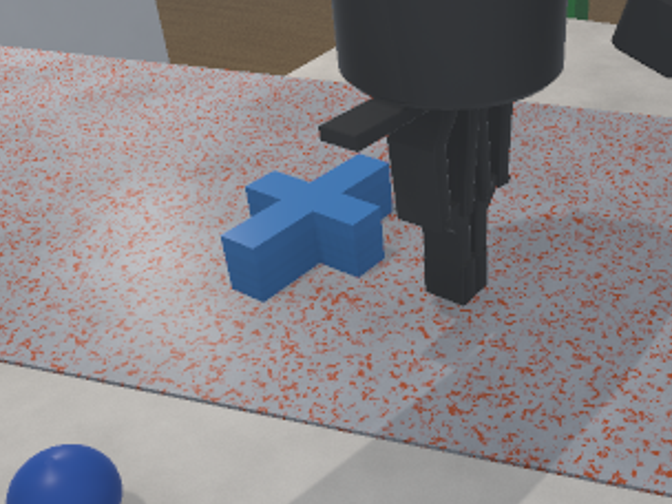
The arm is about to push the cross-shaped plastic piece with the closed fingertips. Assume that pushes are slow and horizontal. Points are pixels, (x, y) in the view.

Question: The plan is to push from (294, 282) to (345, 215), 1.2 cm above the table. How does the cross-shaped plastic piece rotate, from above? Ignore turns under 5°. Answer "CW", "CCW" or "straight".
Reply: CCW
